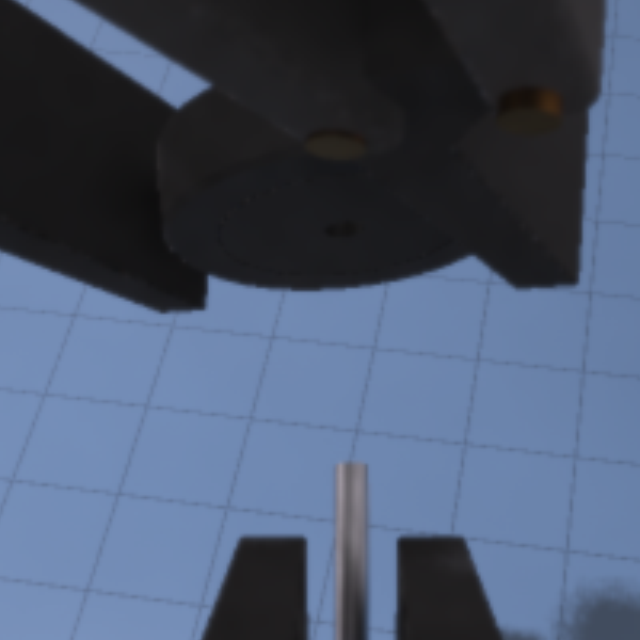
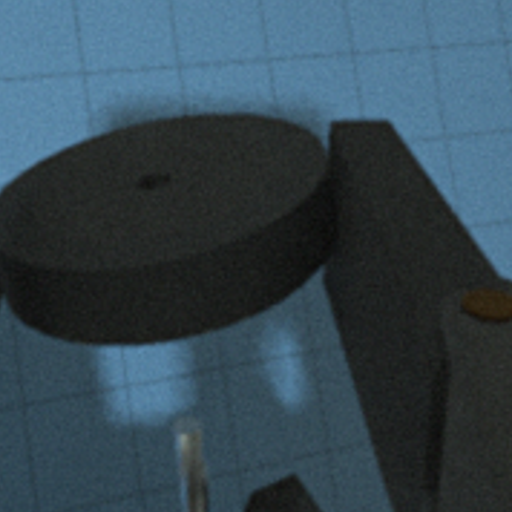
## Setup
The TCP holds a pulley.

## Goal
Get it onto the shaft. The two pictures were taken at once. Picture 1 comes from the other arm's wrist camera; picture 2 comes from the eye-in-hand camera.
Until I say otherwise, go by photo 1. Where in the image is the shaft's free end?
(351, 465)

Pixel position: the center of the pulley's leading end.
(344, 229)

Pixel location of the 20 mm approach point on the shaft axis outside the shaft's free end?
(351, 299)

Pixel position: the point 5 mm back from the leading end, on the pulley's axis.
(340, 189)

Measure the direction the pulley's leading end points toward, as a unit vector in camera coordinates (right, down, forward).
[0.09, 0.99, -0.14]

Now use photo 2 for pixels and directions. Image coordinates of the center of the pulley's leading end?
(170, 254)

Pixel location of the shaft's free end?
(187, 425)

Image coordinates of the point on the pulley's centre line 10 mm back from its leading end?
(154, 183)

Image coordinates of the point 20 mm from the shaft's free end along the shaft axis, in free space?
(174, 299)

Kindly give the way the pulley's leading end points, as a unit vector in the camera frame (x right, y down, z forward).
[0.20, 0.90, 0.39]

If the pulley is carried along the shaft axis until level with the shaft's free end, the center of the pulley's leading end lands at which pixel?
(189, 435)

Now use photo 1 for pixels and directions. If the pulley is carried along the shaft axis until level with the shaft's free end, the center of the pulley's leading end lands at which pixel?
(344, 462)

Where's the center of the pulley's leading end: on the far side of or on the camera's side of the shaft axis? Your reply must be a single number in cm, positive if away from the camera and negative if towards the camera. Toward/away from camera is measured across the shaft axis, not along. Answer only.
-0.21

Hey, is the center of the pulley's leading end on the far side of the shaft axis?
no

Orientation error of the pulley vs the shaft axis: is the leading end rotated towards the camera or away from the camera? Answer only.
towards

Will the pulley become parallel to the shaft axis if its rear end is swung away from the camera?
no

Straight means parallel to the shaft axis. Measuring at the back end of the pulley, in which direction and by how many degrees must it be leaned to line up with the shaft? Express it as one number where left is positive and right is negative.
-5°

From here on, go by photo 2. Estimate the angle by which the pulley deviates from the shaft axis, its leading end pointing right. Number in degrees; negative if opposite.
6
